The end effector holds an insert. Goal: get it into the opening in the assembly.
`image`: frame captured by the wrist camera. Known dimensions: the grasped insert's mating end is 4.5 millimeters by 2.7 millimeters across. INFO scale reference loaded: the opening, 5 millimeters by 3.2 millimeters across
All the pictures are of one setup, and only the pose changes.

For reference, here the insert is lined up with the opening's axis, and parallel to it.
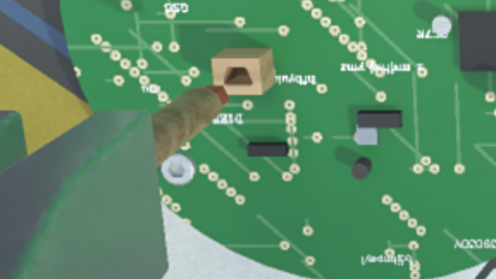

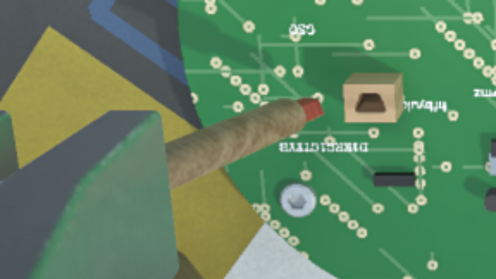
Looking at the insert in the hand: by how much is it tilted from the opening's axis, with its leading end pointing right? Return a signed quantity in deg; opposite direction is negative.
16.2

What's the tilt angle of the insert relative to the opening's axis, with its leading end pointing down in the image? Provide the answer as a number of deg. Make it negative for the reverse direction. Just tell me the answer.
1.1

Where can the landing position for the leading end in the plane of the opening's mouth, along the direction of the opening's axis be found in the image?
(313, 103)

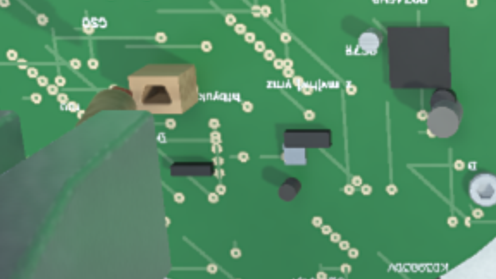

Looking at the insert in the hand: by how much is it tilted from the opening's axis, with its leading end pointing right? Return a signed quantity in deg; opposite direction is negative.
-14.2

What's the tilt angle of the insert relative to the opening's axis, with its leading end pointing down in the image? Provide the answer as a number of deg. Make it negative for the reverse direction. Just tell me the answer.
0.0

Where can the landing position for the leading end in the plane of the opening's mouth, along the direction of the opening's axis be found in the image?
(133, 87)

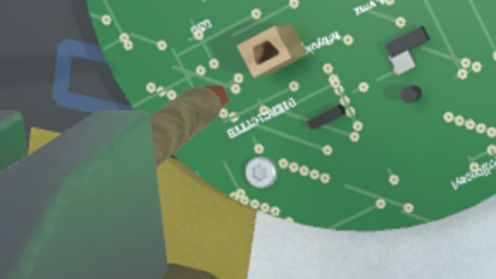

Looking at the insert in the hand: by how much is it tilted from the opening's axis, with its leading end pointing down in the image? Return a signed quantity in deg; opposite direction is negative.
-9.0

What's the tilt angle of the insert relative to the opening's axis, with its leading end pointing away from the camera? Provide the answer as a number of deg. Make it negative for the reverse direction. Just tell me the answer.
4.6

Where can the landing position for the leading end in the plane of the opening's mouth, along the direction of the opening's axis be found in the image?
(270, 80)

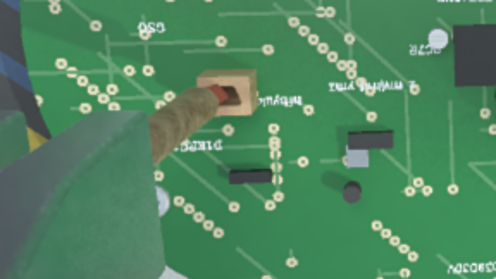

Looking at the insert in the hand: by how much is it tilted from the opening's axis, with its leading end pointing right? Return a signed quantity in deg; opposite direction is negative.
8.6

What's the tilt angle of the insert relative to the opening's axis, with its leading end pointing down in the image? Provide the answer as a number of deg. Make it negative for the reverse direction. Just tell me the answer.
-4.3

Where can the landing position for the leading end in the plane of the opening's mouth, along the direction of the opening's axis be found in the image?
(213, 92)
